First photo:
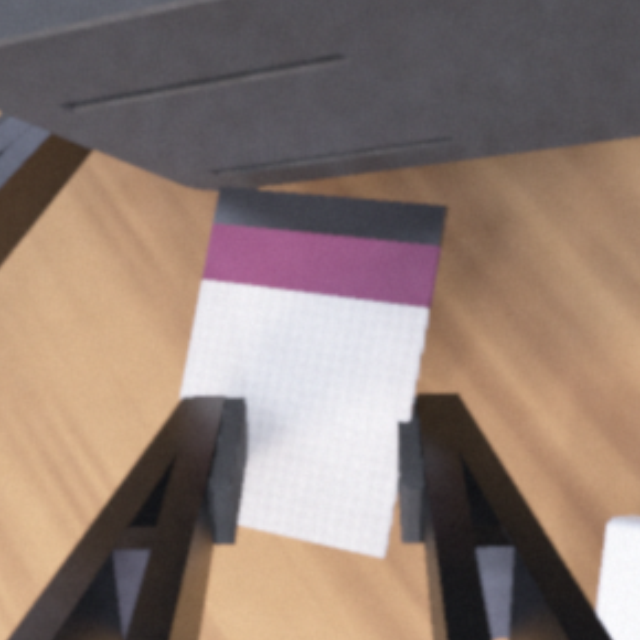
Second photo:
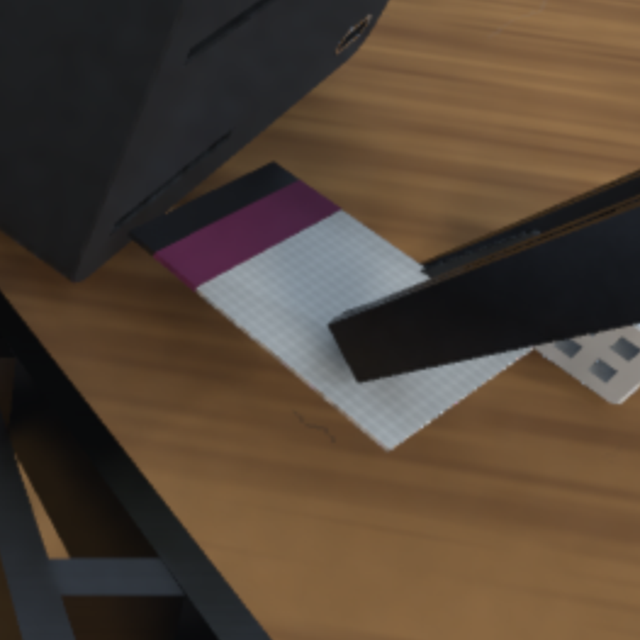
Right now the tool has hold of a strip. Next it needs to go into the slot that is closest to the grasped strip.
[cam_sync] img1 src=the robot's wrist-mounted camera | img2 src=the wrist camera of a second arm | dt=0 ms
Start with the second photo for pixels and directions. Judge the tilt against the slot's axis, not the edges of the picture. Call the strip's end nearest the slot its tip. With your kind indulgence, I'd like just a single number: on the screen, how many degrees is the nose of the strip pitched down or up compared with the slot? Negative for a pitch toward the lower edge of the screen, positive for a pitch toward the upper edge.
+5.1°
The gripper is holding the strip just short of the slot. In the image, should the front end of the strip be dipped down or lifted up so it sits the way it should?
down
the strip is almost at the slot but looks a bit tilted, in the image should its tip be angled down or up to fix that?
its tip should be angled down.
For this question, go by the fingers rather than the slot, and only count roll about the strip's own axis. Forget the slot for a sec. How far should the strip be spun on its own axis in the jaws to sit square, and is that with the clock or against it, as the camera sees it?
24.6 degrees with the clock
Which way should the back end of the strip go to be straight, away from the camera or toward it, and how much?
Away from the camera, 10.0 degrees.
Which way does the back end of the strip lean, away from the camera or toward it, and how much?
Toward the camera, 10.0 degrees.
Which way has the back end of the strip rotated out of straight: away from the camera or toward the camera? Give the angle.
Toward the camera, 10.0°
